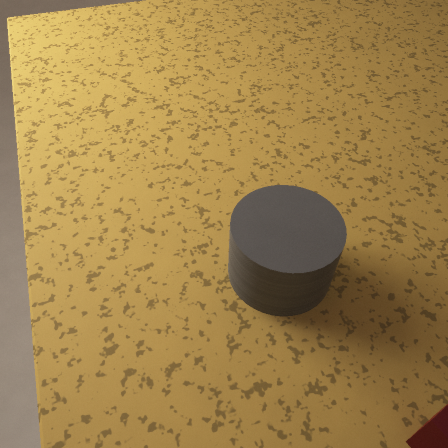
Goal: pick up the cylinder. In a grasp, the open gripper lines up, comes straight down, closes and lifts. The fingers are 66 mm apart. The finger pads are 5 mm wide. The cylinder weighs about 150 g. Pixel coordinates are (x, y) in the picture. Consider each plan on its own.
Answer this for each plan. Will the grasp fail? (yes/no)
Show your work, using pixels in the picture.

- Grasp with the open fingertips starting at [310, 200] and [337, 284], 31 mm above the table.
Way in: clear.
The fingers overlap it by 15 mm from their tips.
They meet a corner or a slope.
That's too steep for friction to hold.
Answer: yes

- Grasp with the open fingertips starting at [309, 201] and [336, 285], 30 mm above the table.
Way in: clear.
The fingers overlap it by 17 mm from their tips.
They meet a corner or a slope.
That's too steep for friction to hold.
Answer: yes
